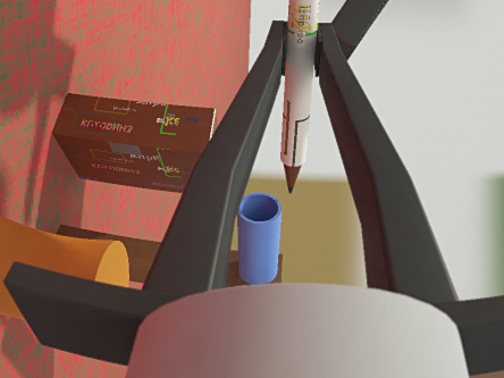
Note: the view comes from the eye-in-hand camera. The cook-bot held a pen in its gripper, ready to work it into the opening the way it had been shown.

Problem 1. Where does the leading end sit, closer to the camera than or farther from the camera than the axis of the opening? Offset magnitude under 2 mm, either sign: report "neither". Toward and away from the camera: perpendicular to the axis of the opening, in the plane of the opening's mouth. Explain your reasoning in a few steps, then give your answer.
Leading end at (290, 192), opening at (259, 207)
Gap along the axis ≈ 2.3 mm
Pushed straight in, it lands at (289, 196)
Its miss has a component of 12.8 px farther from the camera
Scale that way ≈ 1.55 px/mm
Offset = 12.8 / 1.55 = 8.3 mm
=> Farther
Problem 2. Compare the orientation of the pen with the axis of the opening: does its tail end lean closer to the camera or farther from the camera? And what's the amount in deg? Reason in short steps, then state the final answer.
Leading end at (290, 192)
50 mm back along its center line: (296, 105)
If it were straight, that would be at (296, 106)
The difference has a component of 0.5 px farther from the camera
At about 1.43 px/mm, that's 0.5 / 1.43 = 0.3 mm
Its tail end leans asin(0.3 / 50) = 0° that way
=> 0°
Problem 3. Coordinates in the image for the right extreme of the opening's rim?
(278, 208)
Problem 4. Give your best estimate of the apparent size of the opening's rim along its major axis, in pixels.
38
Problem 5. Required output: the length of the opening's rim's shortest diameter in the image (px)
27
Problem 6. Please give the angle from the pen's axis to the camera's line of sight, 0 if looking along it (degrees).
45
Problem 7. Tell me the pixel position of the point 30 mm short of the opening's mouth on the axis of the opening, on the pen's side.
(260, 159)
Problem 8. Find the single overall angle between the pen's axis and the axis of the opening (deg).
0
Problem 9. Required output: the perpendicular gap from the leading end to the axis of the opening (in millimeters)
15.9
